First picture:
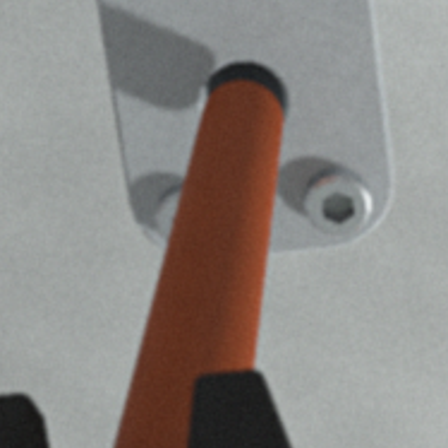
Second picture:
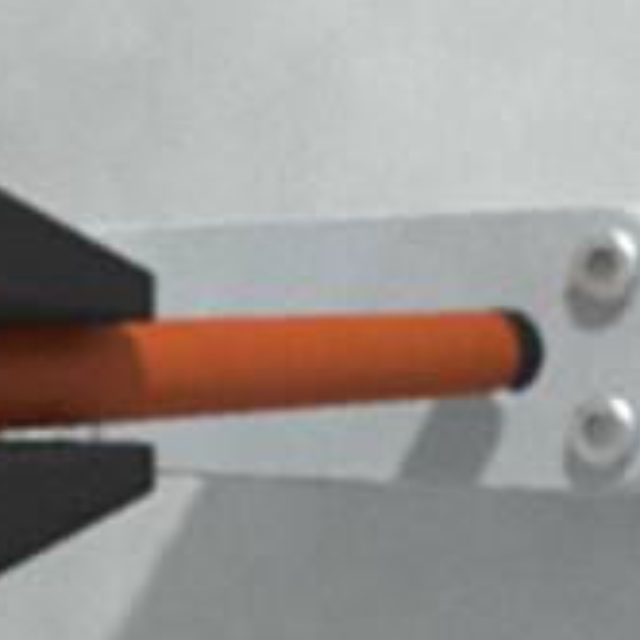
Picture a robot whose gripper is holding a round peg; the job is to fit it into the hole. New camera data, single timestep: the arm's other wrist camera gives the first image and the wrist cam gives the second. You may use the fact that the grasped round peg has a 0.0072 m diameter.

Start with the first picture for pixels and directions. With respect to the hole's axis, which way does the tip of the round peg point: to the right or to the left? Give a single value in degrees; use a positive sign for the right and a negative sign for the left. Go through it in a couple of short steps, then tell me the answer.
Tip at (242, 120)
30 mm back along its center line: (201, 336)
If it were straight, that would be at (226, 371)
The difference has a component of 27.8 px to the left
At about 15.7 px/mm, that's 27.8 / 15.7 = 1.8 mm
Its back end leans asin(1.8 / 30) = 3° that way, so its tip points to the right
Answer: 3
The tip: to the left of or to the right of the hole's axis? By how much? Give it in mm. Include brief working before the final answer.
Tip at (242, 120), hole at (243, 101)
Gap along the axis ≈ 3.3 mm
Pushed straight in, it lands at (243, 101)
Its miss has a component of 0.2 px to the left
Scale that way ≈ 11.1 px/mm
Offset = 0.2 / 11.1 = 0.0 mm
Answer: 0.0 mm
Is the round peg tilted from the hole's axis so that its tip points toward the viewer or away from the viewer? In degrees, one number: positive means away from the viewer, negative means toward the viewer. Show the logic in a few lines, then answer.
If it were straight, the round peg would be seen about 30° from end-on
It's seen about 26° from end-on
Its back end leans 30 - 26 = 4° toward the viewer, so its tip points away from the viewer
Answer: 4
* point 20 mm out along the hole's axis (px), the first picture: (235, 241)
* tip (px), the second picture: (482, 352)
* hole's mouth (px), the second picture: (502, 353)
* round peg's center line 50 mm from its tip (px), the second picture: (52, 375)
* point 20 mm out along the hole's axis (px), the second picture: (376, 349)
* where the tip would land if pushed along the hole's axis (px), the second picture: (501, 353)
